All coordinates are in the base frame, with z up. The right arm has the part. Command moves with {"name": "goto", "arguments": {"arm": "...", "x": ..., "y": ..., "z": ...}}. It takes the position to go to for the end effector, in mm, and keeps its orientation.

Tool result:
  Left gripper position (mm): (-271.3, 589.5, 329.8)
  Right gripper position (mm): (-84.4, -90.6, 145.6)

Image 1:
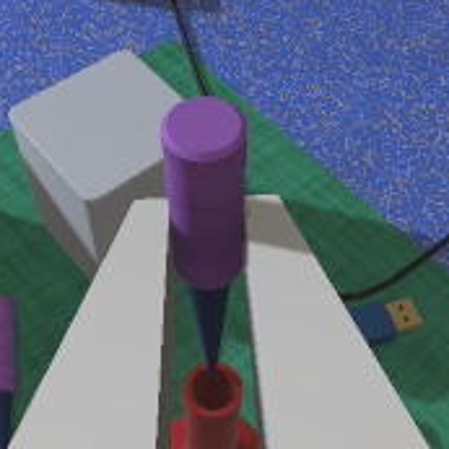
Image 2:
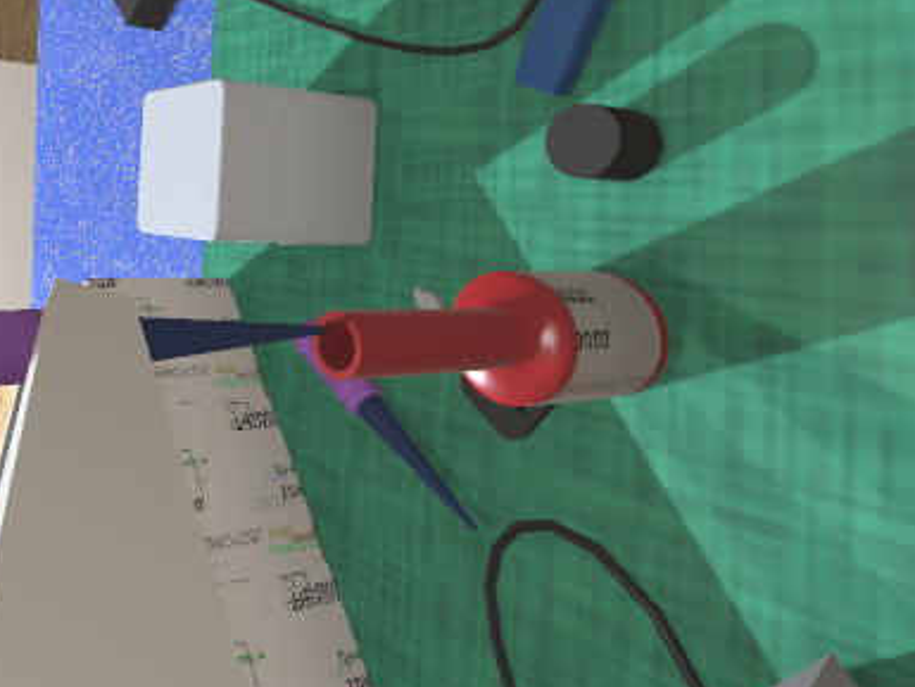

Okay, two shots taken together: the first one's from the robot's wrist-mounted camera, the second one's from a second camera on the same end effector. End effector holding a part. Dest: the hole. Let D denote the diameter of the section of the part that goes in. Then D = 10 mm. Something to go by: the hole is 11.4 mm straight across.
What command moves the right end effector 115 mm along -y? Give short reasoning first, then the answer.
Now at (-84.4, -90.6, 145.6)
Move by (0.0, -115.0, 0.0)
x: -84.4 + 0.0 = -84.4
y: -90.6 - 115.0 = -205.6
z: 145.6 + 0.0 = 145.6
So: {"name": "goto", "arguments": {"arm": "right", "x": -84.4, "y": -205.6, "z": 145.6}}

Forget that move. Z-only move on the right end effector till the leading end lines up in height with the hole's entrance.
{"name": "goto", "arguments": {"arm": "right", "x": -84.4, "y": -90.6, "z": 144.2}}
